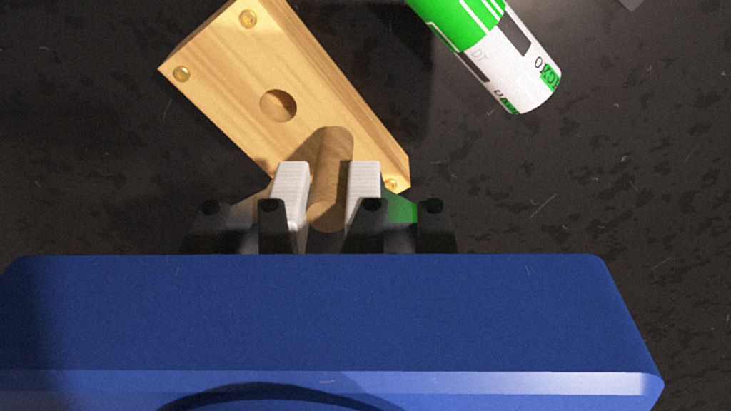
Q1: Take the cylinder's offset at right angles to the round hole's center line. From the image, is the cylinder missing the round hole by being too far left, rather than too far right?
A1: No
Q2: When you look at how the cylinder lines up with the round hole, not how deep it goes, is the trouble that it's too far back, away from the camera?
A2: Yes
